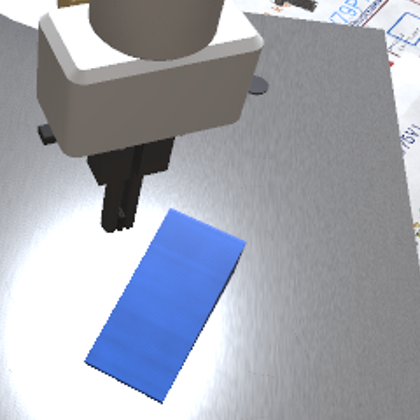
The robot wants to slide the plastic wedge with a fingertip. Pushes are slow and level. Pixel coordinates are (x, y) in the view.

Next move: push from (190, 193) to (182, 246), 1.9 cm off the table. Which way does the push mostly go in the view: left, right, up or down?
down

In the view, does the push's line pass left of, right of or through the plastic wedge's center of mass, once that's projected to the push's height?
Through it

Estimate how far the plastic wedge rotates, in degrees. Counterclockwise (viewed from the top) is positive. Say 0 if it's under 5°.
0
